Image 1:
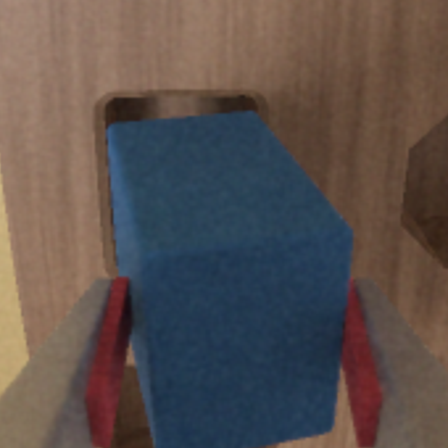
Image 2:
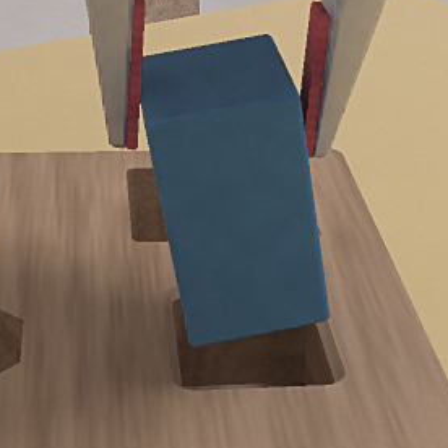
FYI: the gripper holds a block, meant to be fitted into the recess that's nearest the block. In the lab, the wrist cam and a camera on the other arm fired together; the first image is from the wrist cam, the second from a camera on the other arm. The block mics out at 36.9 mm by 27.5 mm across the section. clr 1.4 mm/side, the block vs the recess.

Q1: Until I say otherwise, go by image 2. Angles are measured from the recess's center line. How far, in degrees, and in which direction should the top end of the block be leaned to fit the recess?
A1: 10° to the right
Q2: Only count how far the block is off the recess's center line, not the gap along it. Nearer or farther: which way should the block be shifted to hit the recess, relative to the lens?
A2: Farther
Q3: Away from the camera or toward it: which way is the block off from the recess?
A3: toward
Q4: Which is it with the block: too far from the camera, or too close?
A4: Too close to the camera, 2.1 mm.
